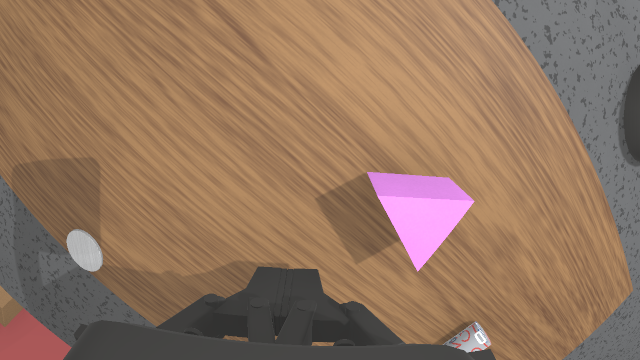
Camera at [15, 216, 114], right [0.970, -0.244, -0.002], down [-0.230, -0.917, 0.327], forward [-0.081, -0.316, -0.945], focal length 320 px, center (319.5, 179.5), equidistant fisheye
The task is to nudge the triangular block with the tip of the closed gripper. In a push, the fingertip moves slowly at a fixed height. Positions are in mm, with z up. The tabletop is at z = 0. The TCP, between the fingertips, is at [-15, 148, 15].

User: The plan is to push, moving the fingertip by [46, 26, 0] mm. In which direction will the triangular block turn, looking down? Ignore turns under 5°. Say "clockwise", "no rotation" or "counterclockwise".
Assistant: clockwise
